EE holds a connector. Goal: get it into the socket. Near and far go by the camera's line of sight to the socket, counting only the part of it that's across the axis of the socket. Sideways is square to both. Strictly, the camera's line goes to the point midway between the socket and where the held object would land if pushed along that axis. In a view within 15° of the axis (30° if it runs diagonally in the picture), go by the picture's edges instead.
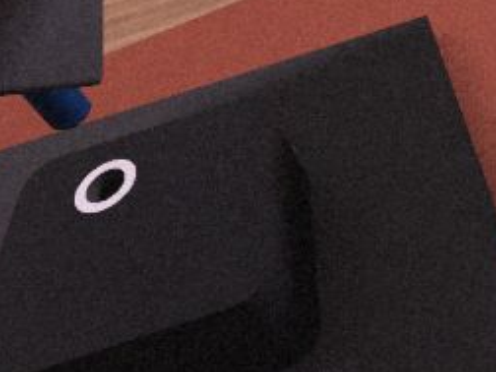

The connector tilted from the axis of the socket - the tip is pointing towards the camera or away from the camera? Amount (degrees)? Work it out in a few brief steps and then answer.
Tip at (74, 118)
10 mm back along its center line: (28, 65)
If it were straight, that would be at (28, 66)
The difference has a component of 1.2 px away from the camera
At about 3.94 px/mm, that's 1.2 / 3.94 = 0.3 mm
Its top leans asin(0.3 / 10) = 2° that way, so its tip points towards the camera
Final answer: 2° towards

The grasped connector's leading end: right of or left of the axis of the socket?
Right

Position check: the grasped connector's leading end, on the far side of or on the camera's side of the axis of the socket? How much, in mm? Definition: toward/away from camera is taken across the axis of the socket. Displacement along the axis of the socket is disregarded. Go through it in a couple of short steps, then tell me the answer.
Tip at (74, 118), socket at (105, 185)
Gap along the axis ≈ 11.6 mm
Pushed straight in, it lands at (120, 169)
Its miss has a component of 3.0 px away from the camera
Scale that way ≈ 4.32 px/mm
Offset = 3.0 / 4.32 = 0.7 mm
Final answer: 0.7 mm to the far side

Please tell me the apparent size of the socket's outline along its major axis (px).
47

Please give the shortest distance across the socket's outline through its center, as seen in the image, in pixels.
25

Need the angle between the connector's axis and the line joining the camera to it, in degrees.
59

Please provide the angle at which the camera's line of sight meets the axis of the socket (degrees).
52

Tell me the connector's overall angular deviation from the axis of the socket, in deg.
2
